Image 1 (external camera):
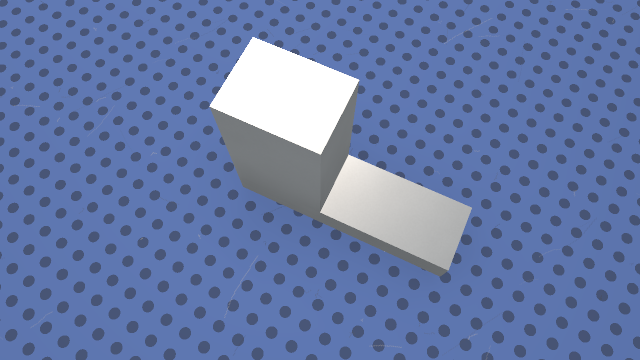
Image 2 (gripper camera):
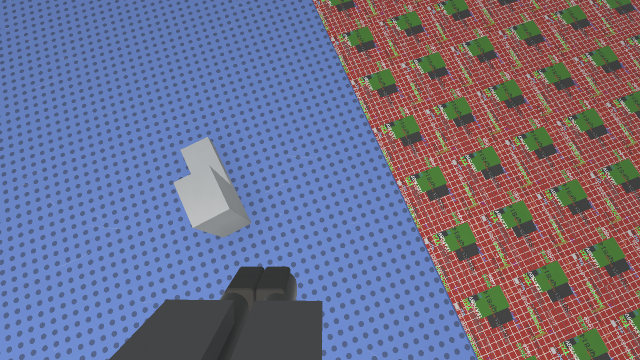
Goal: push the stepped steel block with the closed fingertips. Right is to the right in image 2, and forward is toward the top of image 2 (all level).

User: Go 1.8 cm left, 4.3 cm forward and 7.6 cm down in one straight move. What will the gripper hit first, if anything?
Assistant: Nothing
